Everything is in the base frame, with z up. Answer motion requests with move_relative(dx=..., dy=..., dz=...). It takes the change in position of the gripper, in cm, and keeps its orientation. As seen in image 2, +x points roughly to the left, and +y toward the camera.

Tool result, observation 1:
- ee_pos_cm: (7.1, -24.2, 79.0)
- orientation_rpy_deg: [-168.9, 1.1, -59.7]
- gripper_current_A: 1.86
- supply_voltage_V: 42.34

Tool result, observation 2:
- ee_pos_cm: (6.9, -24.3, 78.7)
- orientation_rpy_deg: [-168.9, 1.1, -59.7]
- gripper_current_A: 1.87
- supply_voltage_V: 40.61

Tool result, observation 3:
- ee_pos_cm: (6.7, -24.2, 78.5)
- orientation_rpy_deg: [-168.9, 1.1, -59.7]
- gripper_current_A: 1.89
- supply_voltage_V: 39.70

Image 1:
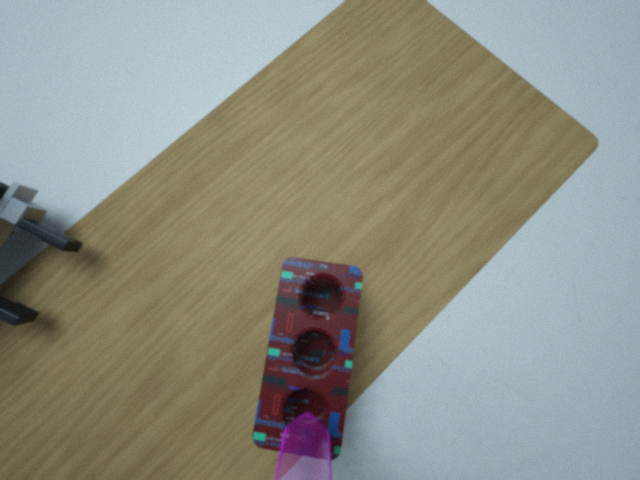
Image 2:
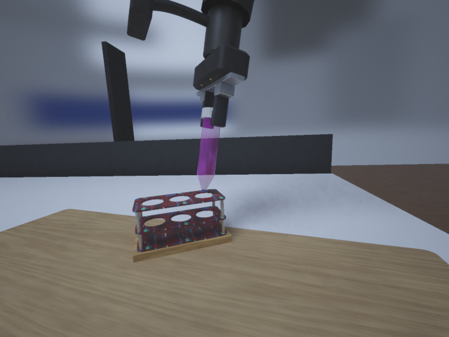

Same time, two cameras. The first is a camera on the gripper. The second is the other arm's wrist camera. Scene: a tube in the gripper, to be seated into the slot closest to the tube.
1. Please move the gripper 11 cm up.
move_relative(dx=0.0, dy=0.0, dz=11.0)
